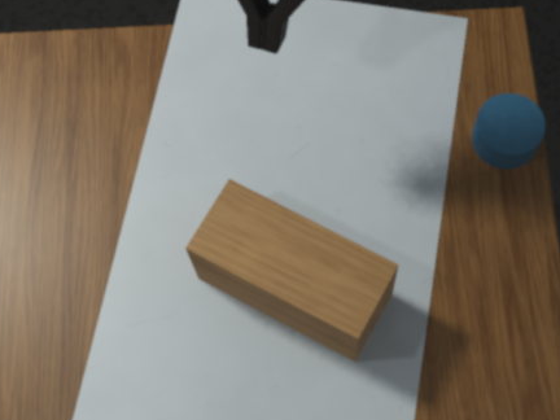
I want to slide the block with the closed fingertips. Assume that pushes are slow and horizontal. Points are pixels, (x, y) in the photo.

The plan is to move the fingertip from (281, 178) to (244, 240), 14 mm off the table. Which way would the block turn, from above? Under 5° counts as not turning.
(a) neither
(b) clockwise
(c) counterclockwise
c
